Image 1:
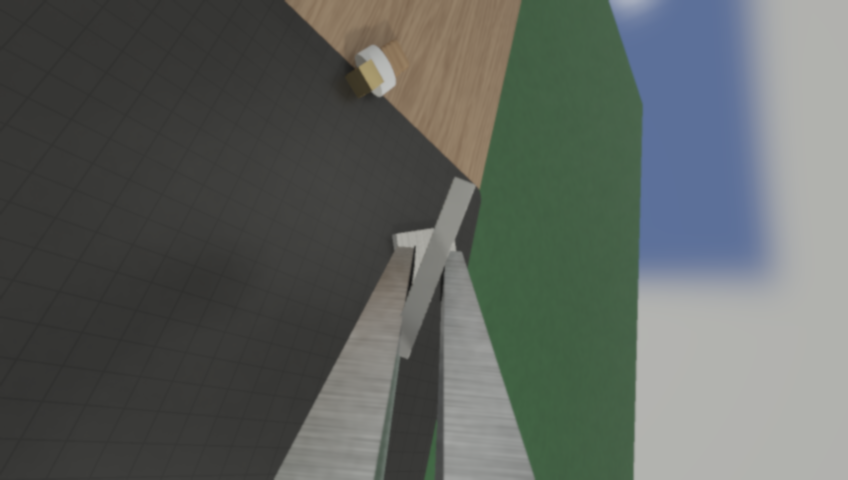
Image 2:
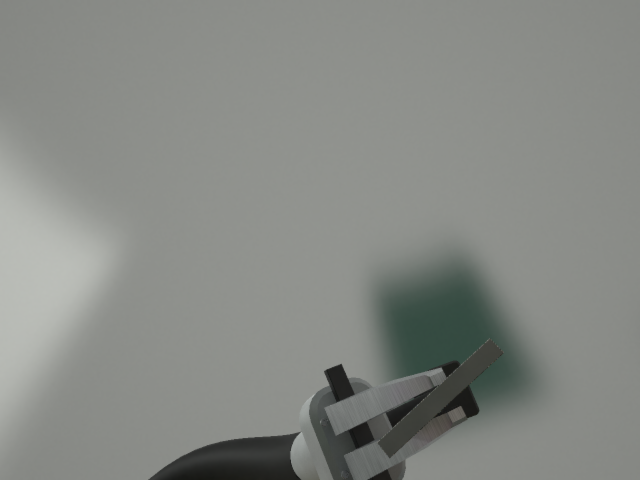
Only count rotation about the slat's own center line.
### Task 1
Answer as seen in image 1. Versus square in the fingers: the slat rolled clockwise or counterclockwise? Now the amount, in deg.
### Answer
16° clockwise

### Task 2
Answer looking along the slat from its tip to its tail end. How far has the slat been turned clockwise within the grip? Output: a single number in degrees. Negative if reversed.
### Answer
-16
